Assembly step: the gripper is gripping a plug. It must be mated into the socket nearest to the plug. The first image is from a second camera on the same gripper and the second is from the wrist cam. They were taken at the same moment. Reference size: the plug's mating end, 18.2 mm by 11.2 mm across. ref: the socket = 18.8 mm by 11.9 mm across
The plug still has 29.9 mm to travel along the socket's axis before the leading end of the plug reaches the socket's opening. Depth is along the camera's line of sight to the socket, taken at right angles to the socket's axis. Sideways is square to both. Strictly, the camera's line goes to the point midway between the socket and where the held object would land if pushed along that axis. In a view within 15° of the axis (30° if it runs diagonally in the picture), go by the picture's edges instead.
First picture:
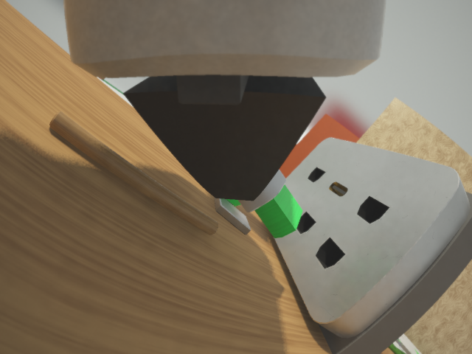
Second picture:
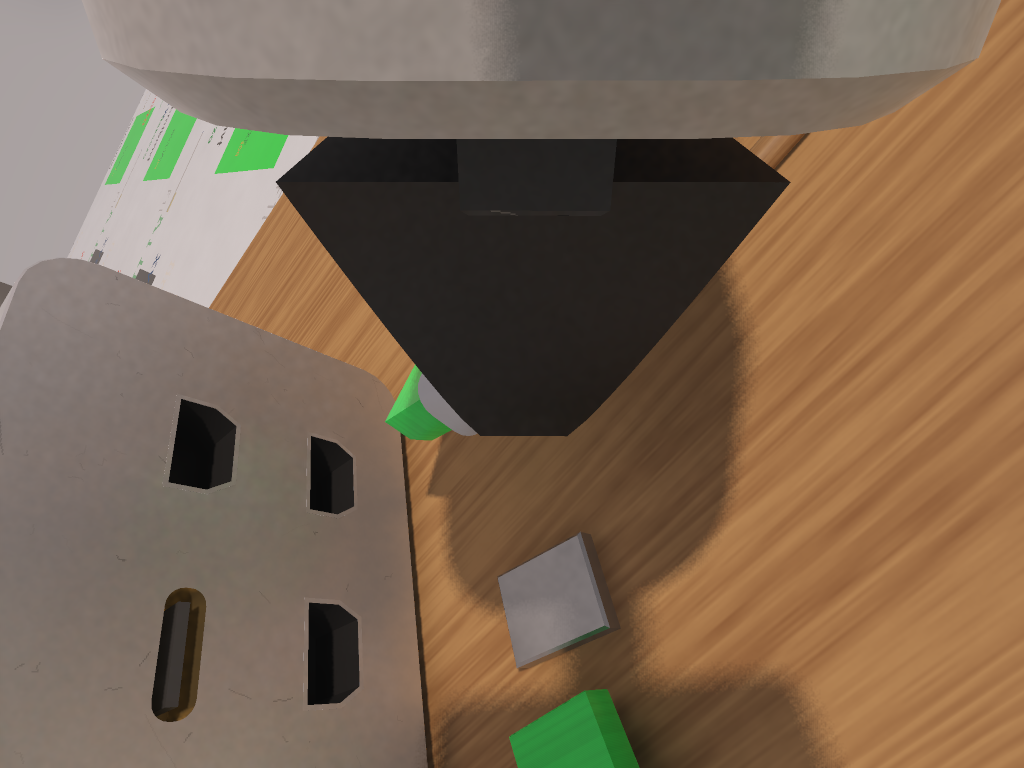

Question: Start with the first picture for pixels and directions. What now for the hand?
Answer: Tilt the plug's back end 11.4 degrees down in the image and 10.5 degrees toward the camera, pivoting on its tip. Turn it 23.3 degrees counterclockwise, as seen from its back end. Shift the plug 3 mm up in the image and 5 mm away from the camera. Then guide it straight in.

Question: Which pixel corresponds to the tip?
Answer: (289, 225)

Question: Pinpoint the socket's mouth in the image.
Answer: (328, 253)

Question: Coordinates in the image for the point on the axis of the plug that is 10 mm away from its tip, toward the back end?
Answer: (275, 207)

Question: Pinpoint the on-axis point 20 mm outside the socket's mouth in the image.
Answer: (304, 230)

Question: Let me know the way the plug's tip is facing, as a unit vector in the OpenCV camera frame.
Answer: [0.58, 0.81, 0.03]

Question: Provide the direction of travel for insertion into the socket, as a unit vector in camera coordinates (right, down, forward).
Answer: [0.72, 0.66, 0.21]

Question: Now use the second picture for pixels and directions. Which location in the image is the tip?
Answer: (421, 404)

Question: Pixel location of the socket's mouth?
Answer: (332, 476)

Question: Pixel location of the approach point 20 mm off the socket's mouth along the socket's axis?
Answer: (385, 440)

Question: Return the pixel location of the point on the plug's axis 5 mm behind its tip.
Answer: (433, 396)

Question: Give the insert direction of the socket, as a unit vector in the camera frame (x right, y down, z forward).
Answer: [-0.73, 0.47, 0.49]

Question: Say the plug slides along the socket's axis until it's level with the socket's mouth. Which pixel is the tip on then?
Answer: (341, 459)

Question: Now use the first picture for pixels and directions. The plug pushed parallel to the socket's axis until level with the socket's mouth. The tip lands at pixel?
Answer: (328, 262)

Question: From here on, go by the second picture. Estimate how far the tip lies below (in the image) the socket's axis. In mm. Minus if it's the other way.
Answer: -2

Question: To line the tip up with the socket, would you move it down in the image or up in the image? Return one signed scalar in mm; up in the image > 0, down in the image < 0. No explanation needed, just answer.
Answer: -2

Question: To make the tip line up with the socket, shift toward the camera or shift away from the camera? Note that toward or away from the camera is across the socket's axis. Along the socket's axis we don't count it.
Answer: toward

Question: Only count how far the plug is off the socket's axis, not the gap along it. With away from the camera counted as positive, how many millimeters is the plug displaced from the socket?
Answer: 5 mm
